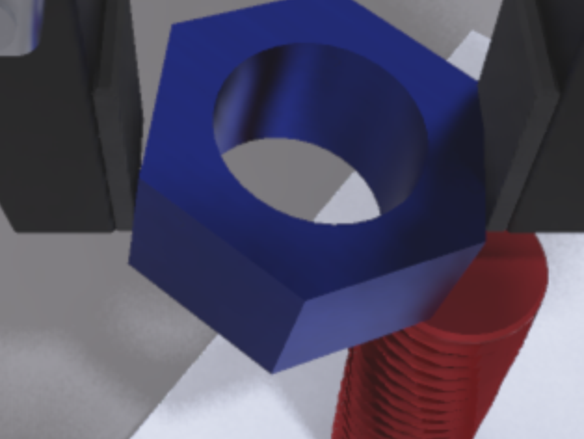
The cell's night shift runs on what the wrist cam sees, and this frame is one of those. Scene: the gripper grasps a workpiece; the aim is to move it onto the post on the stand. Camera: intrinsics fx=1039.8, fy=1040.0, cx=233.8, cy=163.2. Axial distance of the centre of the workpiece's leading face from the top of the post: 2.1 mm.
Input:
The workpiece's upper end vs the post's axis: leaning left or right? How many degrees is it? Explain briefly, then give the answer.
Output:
Bottom at (288, 217)
10 mm back along its center line: (312, 154)
If it were straight, that would be at (293, 150)
The difference has a component of 18.8 px right
At about 12.62 px/mm, that's 18.8 / 12.62 = 1.5 mm
Its upper end leans asin(1.5 / 10) = 9° that way, so its bottom points left
Answer: Right, 9°
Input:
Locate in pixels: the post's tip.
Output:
(460, 259)
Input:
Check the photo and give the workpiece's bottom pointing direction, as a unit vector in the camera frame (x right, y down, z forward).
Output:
[-0.15, 0.55, 0.83]
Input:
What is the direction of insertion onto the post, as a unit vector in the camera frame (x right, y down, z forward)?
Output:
[0.00, 0.58, 0.82]
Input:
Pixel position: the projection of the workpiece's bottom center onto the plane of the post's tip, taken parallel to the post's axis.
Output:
(287, 230)
